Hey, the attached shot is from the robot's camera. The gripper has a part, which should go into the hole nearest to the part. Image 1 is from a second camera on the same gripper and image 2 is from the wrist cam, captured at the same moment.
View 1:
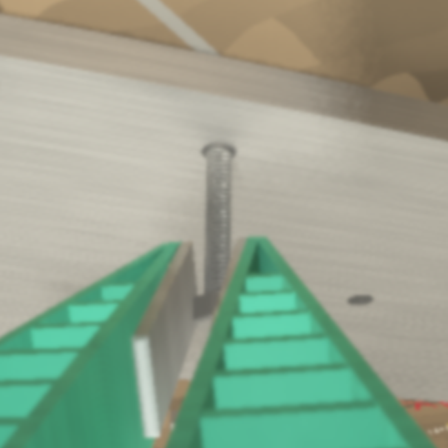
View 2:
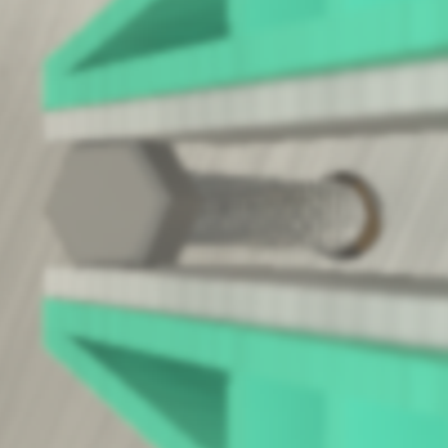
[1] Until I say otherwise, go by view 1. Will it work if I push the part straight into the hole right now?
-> Yes. It's lined up and straight, so push it straight in.
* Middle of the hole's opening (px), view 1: (219, 151)
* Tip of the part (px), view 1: (219, 154)
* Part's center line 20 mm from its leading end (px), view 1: (217, 276)
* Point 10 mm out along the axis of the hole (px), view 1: (219, 210)
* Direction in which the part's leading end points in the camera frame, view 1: [-0.03, -0.90, 0.44]
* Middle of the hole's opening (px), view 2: (342, 216)
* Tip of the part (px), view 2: (336, 215)
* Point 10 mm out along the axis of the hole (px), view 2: (273, 217)
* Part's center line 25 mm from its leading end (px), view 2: (127, 205)
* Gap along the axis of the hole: 0 mm
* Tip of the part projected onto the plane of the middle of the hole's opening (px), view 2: (337, 215)
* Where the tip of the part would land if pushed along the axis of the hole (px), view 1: (219, 152)
